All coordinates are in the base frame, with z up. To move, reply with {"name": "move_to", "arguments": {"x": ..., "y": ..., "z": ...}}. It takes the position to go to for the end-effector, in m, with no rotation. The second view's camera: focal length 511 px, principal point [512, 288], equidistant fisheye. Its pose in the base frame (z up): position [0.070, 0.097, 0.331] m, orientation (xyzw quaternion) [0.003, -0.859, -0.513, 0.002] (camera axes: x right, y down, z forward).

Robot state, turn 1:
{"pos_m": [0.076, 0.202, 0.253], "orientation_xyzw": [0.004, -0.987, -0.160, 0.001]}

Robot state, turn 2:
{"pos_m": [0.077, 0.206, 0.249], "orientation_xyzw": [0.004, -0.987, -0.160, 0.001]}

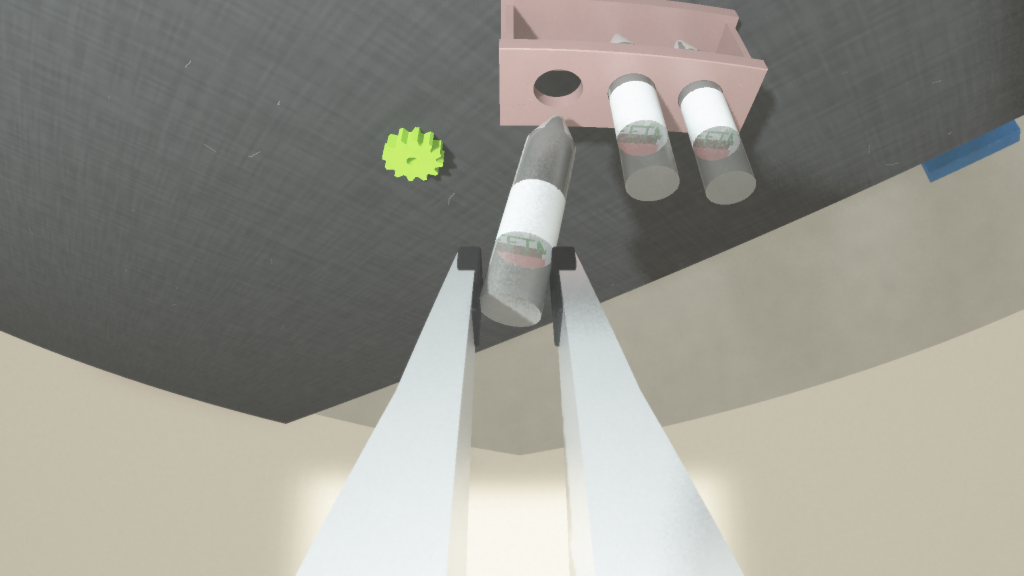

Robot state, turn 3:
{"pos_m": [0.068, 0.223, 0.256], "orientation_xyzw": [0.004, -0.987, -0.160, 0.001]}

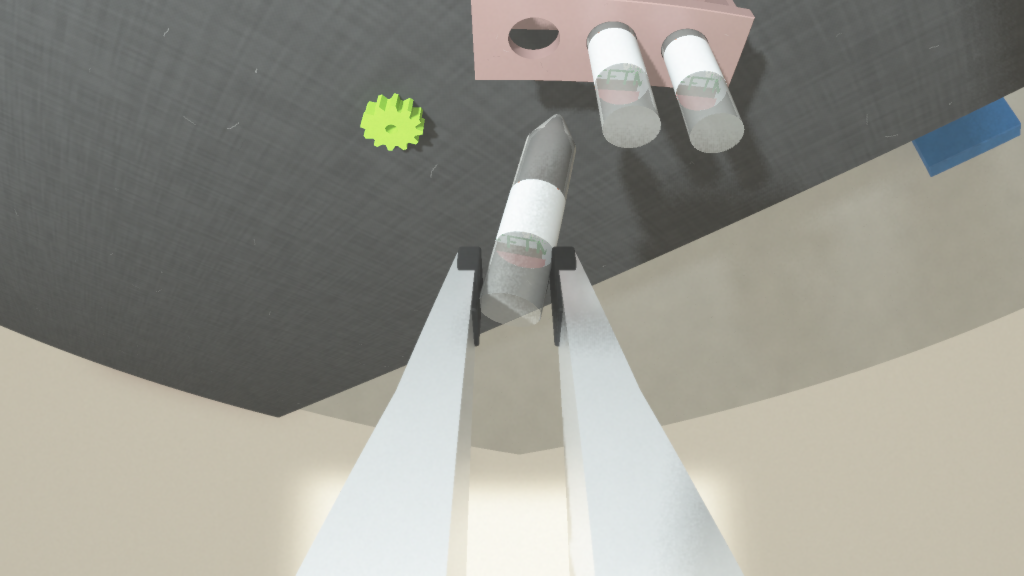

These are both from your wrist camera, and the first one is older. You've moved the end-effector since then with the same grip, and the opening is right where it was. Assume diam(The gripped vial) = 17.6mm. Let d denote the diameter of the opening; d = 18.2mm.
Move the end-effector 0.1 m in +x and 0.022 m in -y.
{"name": "move_to", "arguments": {"x": 0.168, "y": 0.201, "z": 0.256}}
